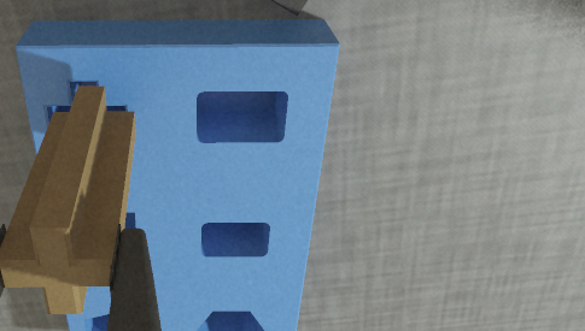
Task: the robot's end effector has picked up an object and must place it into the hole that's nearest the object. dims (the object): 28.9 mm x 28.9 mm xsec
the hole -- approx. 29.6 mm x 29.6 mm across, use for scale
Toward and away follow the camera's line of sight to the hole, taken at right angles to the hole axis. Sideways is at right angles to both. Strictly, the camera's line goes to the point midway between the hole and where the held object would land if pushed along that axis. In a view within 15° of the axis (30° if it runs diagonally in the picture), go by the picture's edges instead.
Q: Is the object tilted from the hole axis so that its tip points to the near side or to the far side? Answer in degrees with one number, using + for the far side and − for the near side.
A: 0
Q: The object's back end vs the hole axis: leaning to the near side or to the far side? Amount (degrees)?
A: 0 degrees
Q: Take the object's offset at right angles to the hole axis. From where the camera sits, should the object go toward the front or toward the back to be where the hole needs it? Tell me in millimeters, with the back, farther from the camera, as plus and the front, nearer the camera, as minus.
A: +4.7 mm
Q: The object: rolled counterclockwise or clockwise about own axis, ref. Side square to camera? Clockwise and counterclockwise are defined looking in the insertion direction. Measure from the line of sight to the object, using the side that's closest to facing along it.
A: counterclockwise
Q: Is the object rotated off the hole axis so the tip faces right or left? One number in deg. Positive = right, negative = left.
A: -1
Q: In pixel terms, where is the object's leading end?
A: [95, 121]
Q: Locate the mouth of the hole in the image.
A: [86, 118]
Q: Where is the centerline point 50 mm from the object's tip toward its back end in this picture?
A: [75, 201]
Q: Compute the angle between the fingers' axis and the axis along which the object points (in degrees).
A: 1 degree
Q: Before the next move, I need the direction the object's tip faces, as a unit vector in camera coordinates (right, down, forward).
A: [-0.02, -0.58, 0.82]
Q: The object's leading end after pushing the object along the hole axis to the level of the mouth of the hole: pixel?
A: [98, 111]
